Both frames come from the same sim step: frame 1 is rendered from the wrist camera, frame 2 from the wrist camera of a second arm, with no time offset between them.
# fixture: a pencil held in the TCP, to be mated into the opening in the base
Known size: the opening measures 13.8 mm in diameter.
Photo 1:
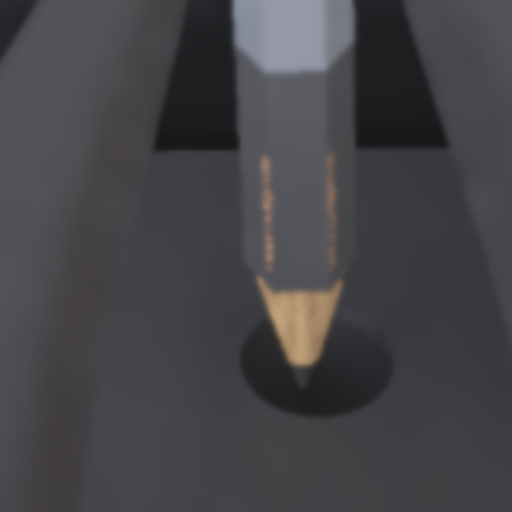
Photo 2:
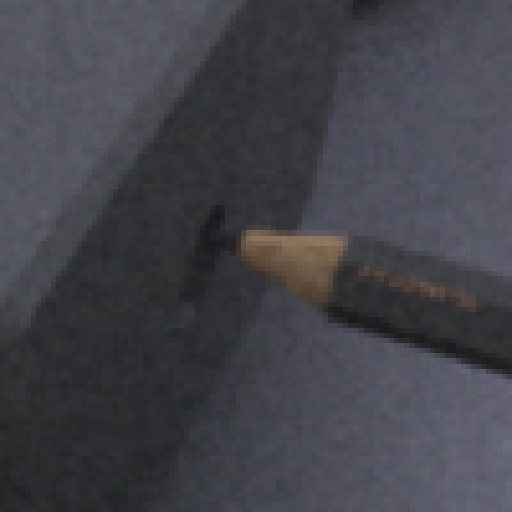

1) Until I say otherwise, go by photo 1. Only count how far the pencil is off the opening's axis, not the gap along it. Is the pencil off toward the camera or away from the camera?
toward the camera

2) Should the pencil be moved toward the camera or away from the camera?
away from the camera

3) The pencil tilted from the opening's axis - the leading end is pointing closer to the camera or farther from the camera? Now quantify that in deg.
1 degree closer
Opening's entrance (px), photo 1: (317, 359)
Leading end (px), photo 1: (303, 383)
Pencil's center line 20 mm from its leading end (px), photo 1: (298, 196)
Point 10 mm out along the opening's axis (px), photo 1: (317, 269)
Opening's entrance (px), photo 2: (201, 265)
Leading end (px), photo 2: (210, 236)
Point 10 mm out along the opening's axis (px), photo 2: (294, 295)
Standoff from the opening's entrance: 0.2 mm
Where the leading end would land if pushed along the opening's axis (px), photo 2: (209, 236)
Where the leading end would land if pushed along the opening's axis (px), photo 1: (303, 385)

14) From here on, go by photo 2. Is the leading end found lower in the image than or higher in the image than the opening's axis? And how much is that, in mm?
3.2 mm higher
